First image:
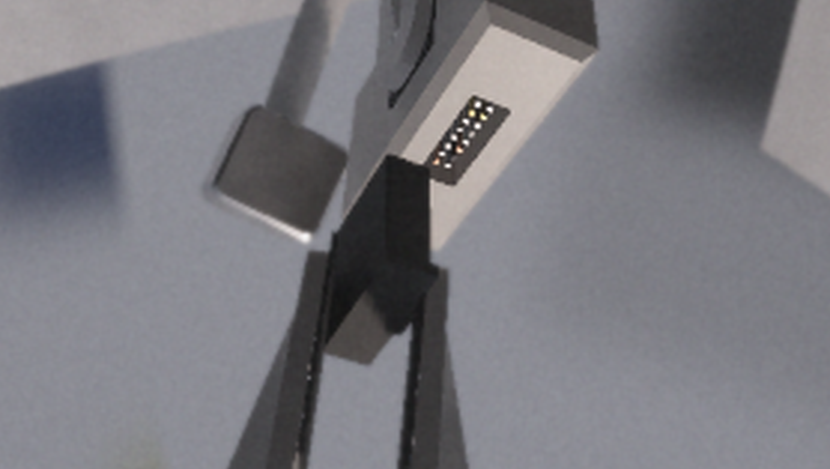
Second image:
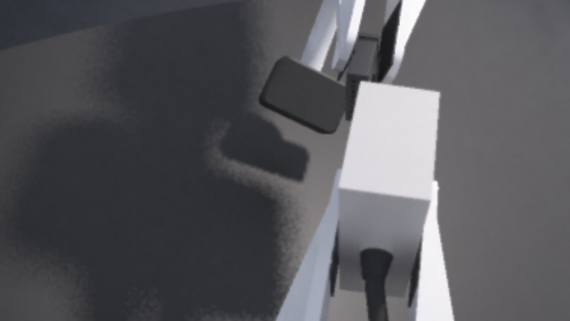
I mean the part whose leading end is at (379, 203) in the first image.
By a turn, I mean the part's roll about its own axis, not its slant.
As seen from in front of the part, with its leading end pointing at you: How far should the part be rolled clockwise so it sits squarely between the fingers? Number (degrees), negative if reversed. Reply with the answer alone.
20
